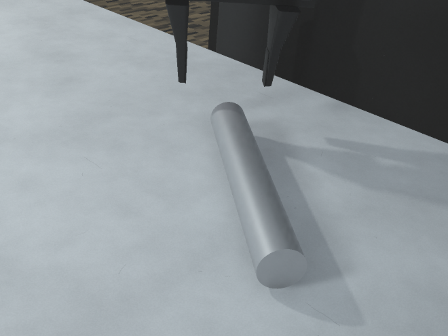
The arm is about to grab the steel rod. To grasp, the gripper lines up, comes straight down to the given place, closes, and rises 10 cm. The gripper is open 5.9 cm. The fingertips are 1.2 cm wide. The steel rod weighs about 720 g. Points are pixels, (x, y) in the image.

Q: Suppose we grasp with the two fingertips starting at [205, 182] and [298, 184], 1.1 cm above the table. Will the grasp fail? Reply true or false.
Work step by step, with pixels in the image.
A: Way in: clear.
The fingers overlap it by 1.5 cm from their tips.
Width at the pads: 2.7 cm
Once gripped, the pads press on it head-on.
Weight: about 720 g
Center of mass: [248, 177], 0.4 cm horizontally from the middle of where it's gripped
The pads can hold that.
Answer: false
